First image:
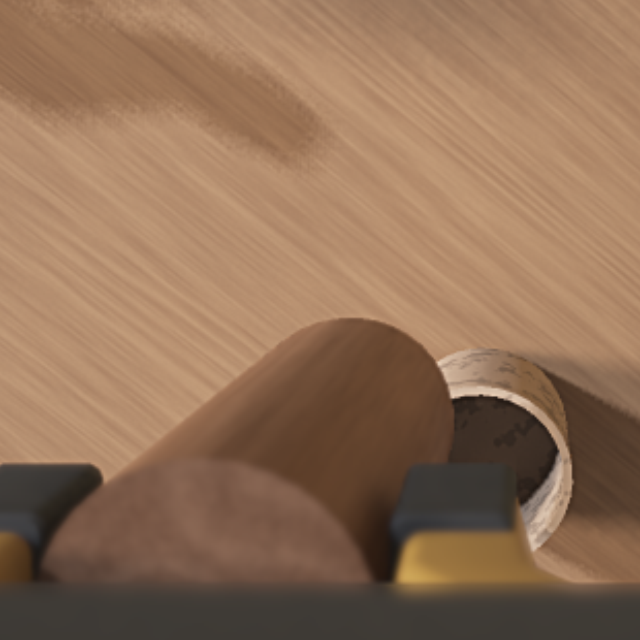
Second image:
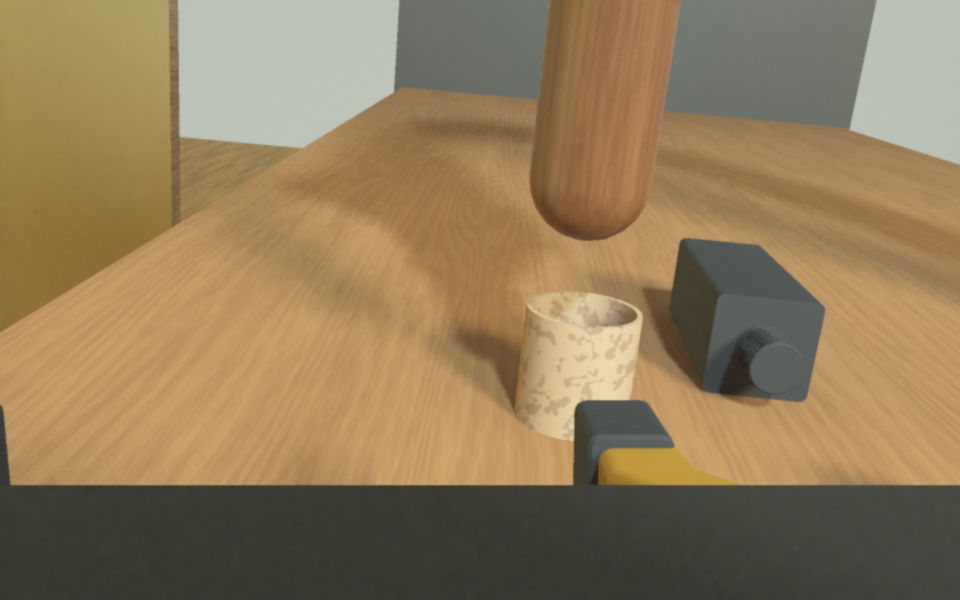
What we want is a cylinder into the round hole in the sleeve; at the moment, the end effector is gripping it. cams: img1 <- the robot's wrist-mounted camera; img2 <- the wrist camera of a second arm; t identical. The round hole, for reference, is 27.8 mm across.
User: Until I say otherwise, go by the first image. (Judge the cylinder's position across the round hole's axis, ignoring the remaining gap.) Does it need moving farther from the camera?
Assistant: Yes.

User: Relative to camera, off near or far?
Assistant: Near

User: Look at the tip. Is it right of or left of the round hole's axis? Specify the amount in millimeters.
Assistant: 19.4 mm left

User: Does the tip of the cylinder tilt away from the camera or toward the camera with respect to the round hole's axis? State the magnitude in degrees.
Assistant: 0 degrees

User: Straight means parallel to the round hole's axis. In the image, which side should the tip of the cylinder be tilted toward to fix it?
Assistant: Left

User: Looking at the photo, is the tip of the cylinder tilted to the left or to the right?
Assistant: To the right.
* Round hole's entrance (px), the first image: (478, 478)
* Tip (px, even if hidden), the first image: (366, 398)
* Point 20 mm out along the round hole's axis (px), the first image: (473, 519)
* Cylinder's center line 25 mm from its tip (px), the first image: (334, 444)
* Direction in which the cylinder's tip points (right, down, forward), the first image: [0.03, -0.15, 0.99]
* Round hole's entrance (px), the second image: (584, 308)
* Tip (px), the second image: (582, 237)
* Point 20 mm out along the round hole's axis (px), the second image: (593, 234)
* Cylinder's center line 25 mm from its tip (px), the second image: (597, 128)
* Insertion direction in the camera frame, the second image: [-0.09, 0.95, 0.29]
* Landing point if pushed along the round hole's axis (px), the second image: (569, 337)
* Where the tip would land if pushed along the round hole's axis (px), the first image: (384, 362)
